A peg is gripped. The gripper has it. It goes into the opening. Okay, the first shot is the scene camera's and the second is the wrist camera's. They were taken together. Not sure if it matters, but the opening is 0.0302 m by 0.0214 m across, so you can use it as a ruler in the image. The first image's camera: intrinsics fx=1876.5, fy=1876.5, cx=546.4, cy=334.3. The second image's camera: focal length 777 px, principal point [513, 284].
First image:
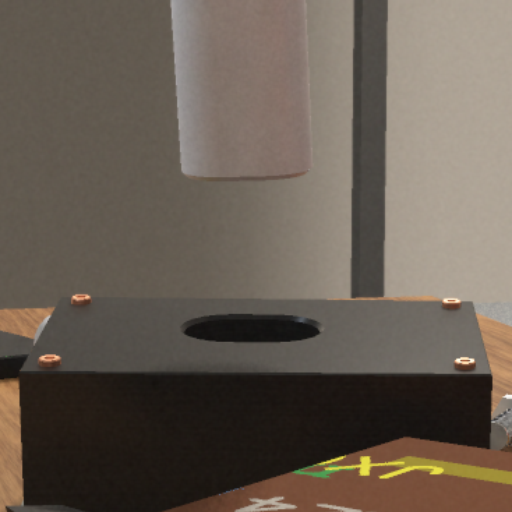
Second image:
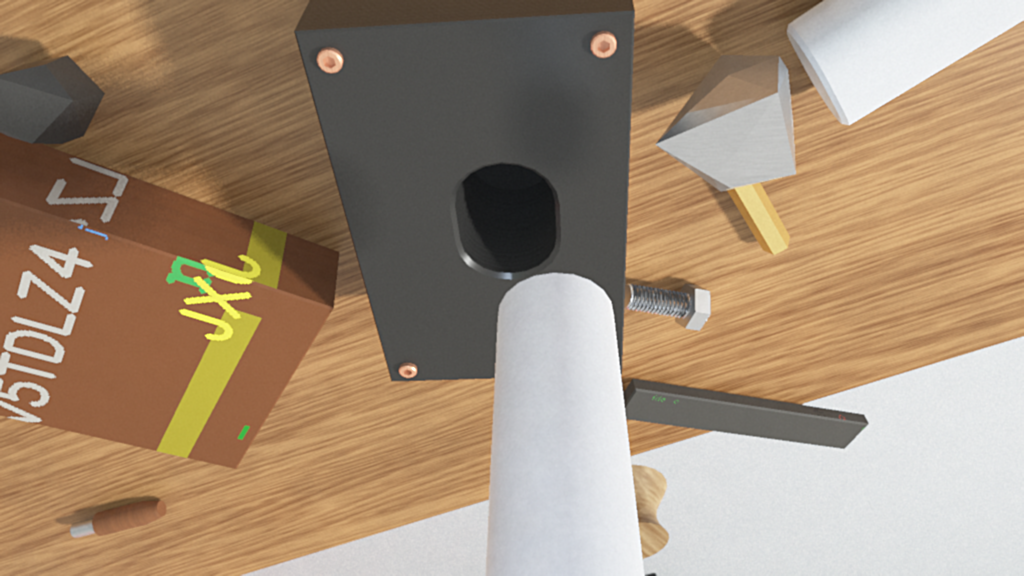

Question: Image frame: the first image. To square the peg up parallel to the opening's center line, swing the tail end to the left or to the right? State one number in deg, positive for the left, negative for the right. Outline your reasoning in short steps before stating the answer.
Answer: Tip at [247, 173]
30 mm back along its center line: [240, 39]
If it were straight, that would be at [247, 39]
The difference has a component of 6.5 px to the left
At about 4.58 px/mm, that's 6.5 / 4.58 = 1.4 mm
Its tail end leans asin(1.4 / 30) = 3° that way, so its tip points to the right
Final answer: -3
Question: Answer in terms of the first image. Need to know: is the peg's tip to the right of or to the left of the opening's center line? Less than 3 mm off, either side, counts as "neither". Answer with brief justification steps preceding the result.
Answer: Tip at [247, 173], opening at [252, 327]
Gap along the axis ≈ 33.4 mm
Pushed straight in, it lands at [248, 316]
Its miss has a component of 4.1 px to the left
Scale that way ≈ 4.45 px/mm
Offset = 4.1 / 4.45 = 0.9 mm
Final answer: neither
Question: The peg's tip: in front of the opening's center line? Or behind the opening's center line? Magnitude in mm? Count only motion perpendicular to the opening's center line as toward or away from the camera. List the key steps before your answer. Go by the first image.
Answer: The first image: tip at [247, 173], opening at [252, 327]
The second image: tip at [555, 331], opening at [506, 224]
Let g be the gap along the axis, d the offset away from the first image's camera, and s the offset to the right in the first image
s ≈ -0.9 mm
In the first image it looks 34.9 mm out along the axis: 0.96 g + 0.27 d = 34.9
In the second image it looks 9.9 mm across the axis (right is positive): 0.99 d + 0.16 s = 9.9
Solving: g = 33.5 mm, d = 10.1 mm
Final answer: behind, 10.1 mm
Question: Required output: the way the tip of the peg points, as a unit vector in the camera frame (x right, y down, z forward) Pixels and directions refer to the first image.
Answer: [0.01, 0.96, 0.27]
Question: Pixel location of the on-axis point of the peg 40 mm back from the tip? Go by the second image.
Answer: [562, 524]
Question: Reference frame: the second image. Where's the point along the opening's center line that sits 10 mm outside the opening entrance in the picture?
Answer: [505, 254]
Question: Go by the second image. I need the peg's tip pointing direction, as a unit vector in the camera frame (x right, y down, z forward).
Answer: [0.02, -0.65, 0.76]
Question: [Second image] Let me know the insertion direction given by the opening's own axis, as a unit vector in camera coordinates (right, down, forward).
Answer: [0.02, -0.68, 0.73]
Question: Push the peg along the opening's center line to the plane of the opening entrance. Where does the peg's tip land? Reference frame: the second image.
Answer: [552, 217]
